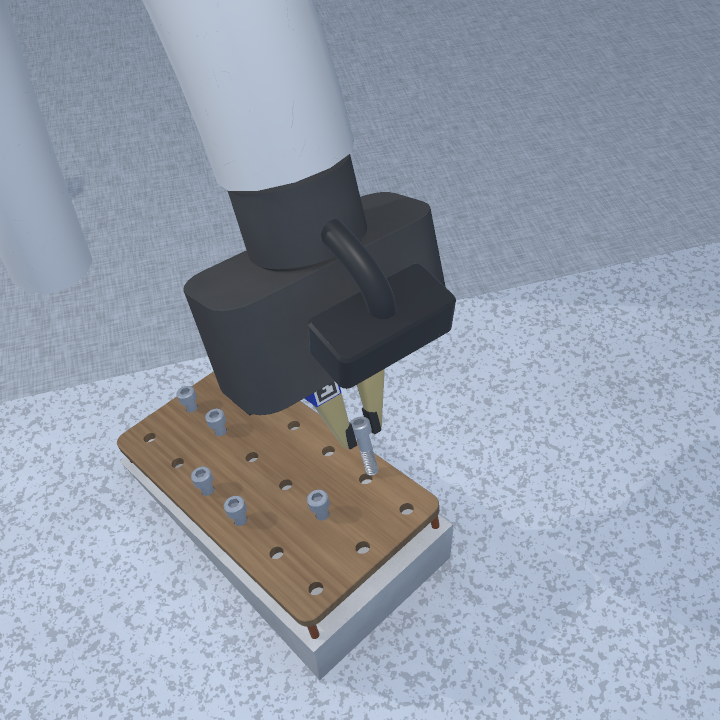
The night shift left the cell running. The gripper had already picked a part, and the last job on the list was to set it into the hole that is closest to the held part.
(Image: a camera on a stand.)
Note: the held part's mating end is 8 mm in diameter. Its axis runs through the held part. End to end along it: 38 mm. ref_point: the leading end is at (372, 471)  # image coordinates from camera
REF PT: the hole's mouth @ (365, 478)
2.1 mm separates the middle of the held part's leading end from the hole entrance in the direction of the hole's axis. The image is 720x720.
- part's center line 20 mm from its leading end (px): (365, 446)
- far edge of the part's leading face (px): (371, 467)
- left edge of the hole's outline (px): (359, 480)
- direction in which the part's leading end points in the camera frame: [0.22, 0.83, 0.51]
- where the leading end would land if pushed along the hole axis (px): (373, 473)
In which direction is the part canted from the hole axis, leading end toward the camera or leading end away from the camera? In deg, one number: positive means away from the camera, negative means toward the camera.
-10
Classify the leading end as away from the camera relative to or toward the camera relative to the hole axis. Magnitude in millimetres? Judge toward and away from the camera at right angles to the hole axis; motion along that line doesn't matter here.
away, 2.4 mm
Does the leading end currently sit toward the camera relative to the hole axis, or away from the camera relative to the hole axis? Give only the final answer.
away
